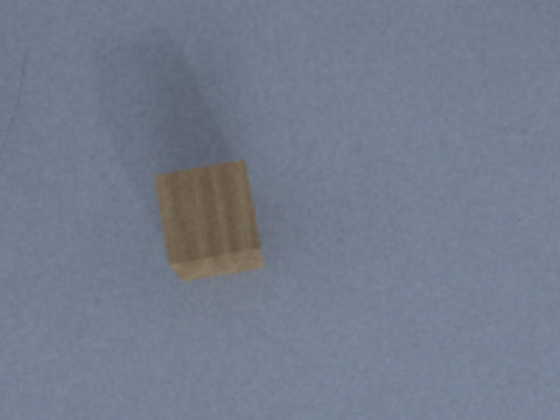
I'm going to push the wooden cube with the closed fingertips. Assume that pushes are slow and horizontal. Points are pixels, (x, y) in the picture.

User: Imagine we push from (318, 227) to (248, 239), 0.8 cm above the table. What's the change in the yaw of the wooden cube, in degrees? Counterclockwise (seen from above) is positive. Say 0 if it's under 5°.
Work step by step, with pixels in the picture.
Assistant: In the picture, it goes mostly left.
The center of mass is at (212, 224). Projected to the push's height, it's at (214, 229).
The push's line passes below the center of mass.
Pushing left, below the center of mass, turns it clockwise.
Answer: -25
